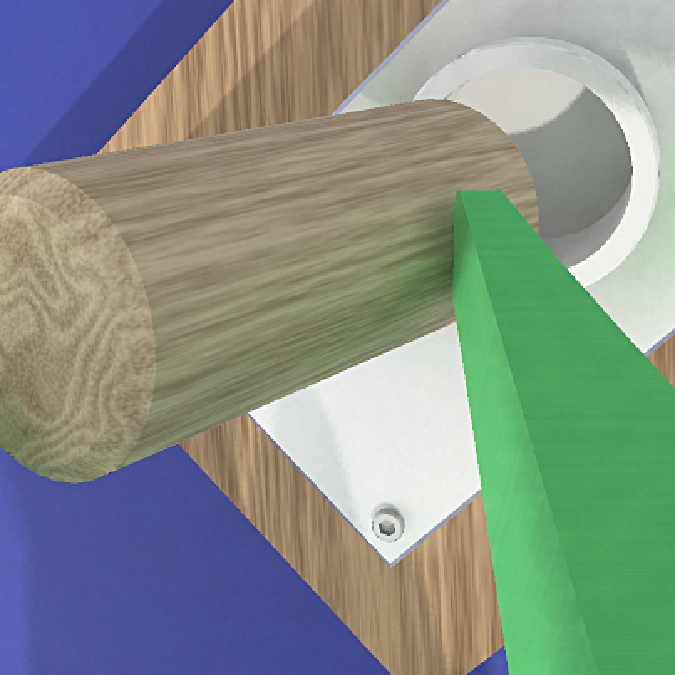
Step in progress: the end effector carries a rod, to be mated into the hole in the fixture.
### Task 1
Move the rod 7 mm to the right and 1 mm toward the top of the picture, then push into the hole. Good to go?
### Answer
No. Swing the rod's rear end 21.4° to the right, pivoting on its tip. Then make that move, and slide it straight in.
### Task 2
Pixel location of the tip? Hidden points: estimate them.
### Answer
[446, 205]
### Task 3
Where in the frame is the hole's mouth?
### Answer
[521, 172]
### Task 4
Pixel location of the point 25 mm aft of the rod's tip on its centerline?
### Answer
[325, 241]
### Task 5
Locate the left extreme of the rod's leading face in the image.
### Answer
[369, 193]
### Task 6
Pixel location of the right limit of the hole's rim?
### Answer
[632, 179]
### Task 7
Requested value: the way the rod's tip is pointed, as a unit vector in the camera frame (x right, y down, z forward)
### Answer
[0.65, -0.11, 0.75]
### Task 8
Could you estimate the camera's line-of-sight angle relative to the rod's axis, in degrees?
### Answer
32.3
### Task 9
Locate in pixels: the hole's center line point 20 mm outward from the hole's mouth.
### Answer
[502, 202]
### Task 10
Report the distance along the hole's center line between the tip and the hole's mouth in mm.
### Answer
Unclear when looking along the axis: roughly 13 to 31 mm. A look from the side would settle it.
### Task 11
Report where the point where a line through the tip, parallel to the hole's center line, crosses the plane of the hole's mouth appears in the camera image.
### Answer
[469, 177]
